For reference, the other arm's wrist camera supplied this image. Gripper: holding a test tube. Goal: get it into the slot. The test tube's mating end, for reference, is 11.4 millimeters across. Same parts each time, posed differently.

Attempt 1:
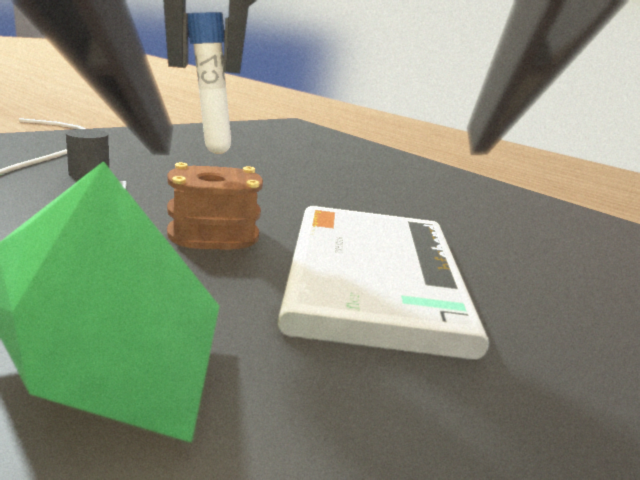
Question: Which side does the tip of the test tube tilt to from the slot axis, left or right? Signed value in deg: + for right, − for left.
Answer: 8
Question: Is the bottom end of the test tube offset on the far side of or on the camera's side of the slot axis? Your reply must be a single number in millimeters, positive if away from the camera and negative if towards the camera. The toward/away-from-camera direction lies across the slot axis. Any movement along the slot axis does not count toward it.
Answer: 2.0
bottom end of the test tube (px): [219, 153]
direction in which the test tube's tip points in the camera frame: [0.03, 0.92, 0.39]

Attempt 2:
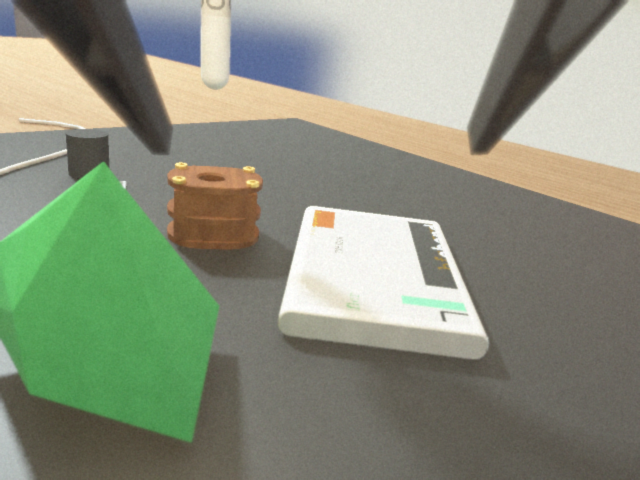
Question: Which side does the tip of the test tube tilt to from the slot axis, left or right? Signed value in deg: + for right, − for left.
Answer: 1
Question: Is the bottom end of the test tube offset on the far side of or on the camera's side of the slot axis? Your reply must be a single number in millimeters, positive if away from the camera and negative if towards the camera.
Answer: -1.6
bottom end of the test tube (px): [215, 89]
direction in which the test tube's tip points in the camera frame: [-0.09, 0.92, 0.37]

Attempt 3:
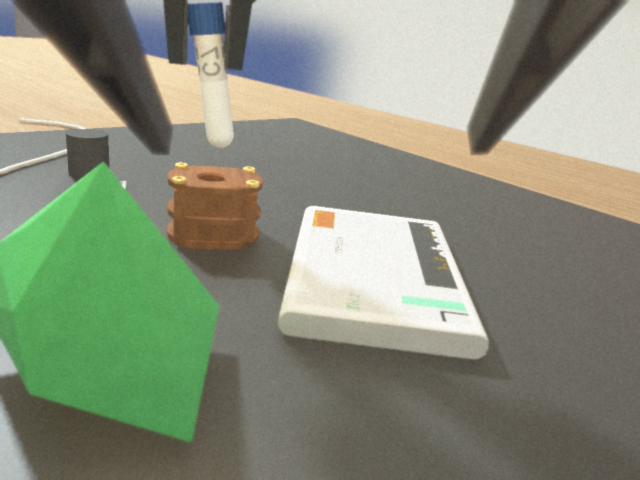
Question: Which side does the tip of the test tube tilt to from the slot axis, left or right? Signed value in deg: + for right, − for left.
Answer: 9
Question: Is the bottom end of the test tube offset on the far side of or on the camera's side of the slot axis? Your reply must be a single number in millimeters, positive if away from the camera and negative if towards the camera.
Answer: -0.7
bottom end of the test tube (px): [221, 147]
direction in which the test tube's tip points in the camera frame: [0.04, 0.91, 0.41]

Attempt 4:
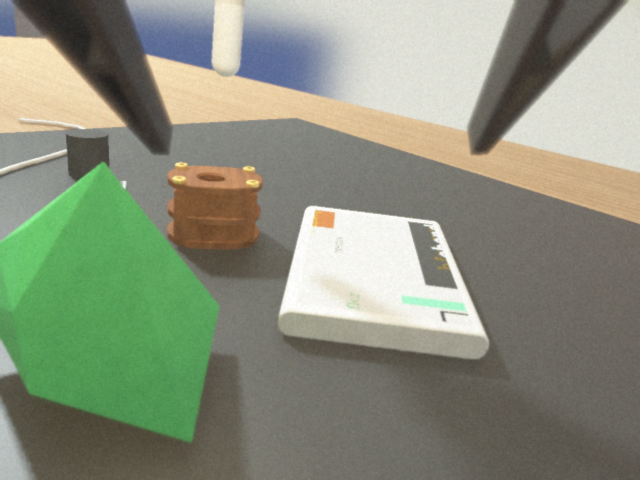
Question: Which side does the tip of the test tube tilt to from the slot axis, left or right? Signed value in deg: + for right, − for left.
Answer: -1
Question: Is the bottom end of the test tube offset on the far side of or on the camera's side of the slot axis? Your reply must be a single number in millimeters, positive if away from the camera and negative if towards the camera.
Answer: 2.5
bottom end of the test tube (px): [225, 76]
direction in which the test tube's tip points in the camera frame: [-0.13, 0.92, 0.37]

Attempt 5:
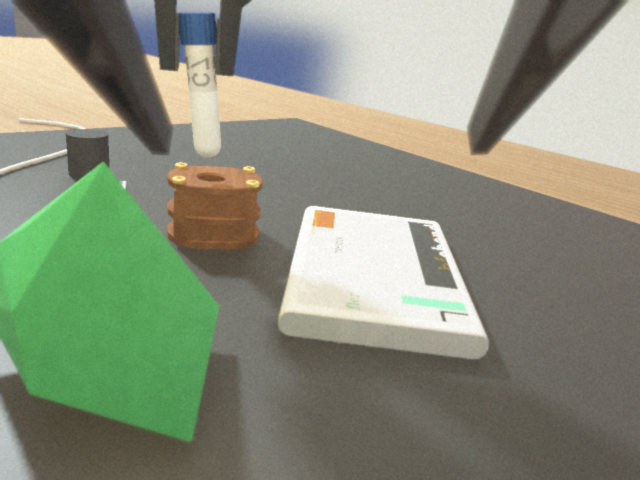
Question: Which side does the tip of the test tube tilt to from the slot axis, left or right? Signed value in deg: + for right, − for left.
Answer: 6
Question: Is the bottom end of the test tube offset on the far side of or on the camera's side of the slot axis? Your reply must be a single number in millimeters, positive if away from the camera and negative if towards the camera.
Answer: -3.0
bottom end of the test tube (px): [208, 157]
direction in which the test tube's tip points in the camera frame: [0.00, 0.91, 0.42]

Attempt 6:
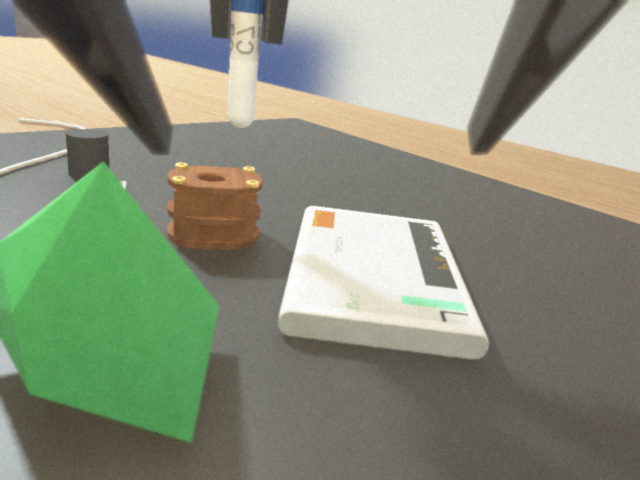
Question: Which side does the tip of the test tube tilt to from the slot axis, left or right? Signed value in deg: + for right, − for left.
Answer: 0
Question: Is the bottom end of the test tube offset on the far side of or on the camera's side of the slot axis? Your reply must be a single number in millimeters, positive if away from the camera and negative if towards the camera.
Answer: 0.4
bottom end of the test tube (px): [240, 127]
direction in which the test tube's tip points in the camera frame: [-0.11, 0.92, 0.38]

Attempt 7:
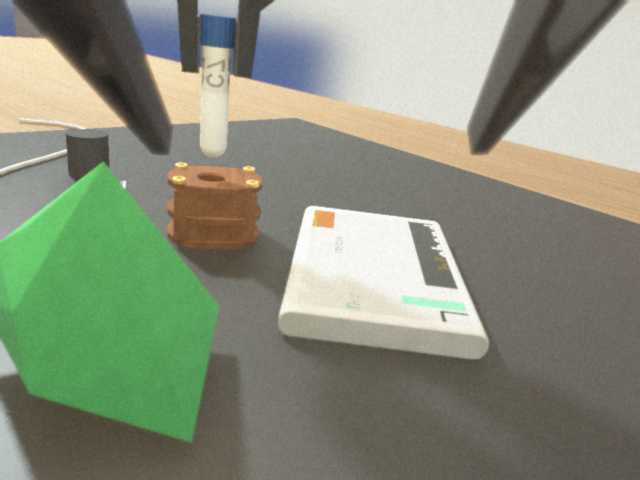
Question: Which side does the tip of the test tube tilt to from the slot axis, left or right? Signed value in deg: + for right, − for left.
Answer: 0
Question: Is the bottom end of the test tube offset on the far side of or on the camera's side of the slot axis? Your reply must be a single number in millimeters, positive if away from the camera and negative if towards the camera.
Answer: 0.0
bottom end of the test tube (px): [212, 156]
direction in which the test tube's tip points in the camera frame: [-0.11, 0.92, 0.38]

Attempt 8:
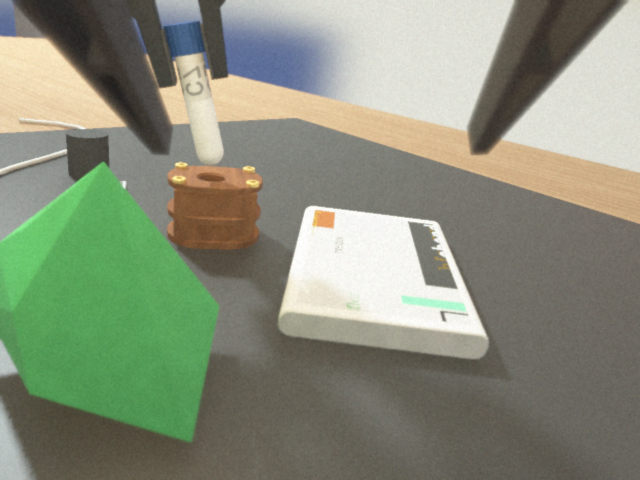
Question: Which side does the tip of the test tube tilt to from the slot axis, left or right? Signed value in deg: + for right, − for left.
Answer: 14
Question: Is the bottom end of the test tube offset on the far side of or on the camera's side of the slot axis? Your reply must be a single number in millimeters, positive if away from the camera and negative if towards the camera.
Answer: -2.8
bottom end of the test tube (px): [212, 164]
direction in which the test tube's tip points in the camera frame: [0.13, 0.90, 0.42]
